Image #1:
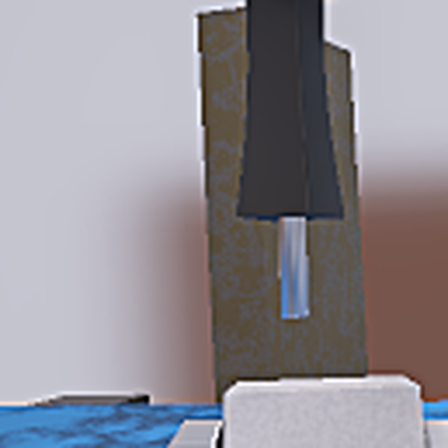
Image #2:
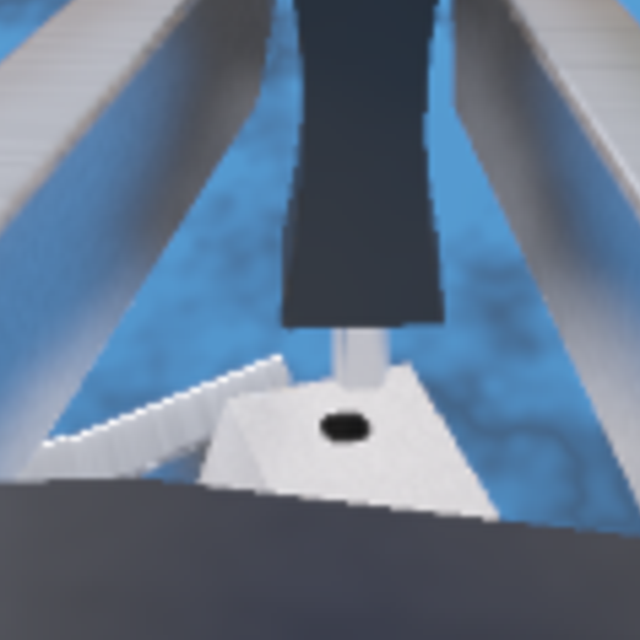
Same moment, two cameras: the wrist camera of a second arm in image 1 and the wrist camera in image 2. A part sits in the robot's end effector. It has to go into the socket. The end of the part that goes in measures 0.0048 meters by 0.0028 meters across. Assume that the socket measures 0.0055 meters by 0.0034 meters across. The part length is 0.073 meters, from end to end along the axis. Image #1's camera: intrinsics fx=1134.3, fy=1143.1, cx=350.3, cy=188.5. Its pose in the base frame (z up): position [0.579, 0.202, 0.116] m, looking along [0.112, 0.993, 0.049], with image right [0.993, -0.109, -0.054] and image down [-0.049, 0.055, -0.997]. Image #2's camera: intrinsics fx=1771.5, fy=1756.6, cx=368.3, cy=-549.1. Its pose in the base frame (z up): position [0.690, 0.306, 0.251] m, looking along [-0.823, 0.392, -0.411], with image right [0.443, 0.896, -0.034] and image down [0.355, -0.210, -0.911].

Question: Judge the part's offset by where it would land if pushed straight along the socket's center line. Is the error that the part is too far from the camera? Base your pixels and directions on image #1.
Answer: No

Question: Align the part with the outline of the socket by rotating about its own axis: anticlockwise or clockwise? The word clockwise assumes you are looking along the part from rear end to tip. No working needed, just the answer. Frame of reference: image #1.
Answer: Anticlockwise

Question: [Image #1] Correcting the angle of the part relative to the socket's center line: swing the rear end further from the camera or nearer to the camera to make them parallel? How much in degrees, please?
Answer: Further, 18°

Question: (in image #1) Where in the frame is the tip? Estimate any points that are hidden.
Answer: (295, 317)

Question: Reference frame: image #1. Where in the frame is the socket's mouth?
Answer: (277, 394)

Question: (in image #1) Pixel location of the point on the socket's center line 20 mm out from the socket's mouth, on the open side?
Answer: (271, 248)

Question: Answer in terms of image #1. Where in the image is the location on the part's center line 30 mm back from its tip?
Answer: (288, 88)

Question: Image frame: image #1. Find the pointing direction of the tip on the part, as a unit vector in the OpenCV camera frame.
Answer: [0.04, 1.00, -0.09]

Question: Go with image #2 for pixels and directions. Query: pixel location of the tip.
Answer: (360, 378)

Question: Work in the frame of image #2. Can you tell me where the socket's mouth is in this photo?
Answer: (345, 427)

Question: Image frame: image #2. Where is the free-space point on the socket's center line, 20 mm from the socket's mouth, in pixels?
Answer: (407, 260)

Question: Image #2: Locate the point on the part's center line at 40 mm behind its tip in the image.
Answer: (363, 41)

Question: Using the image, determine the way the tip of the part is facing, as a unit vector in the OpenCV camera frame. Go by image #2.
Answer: [-0.01, 0.91, 0.42]

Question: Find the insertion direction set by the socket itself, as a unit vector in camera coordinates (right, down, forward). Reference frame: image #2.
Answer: [-0.29, 0.92, 0.27]

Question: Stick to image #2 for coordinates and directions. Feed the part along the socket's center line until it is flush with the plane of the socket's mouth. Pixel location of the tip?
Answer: (331, 455)

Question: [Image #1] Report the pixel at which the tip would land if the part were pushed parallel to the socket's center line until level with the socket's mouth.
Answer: (298, 388)
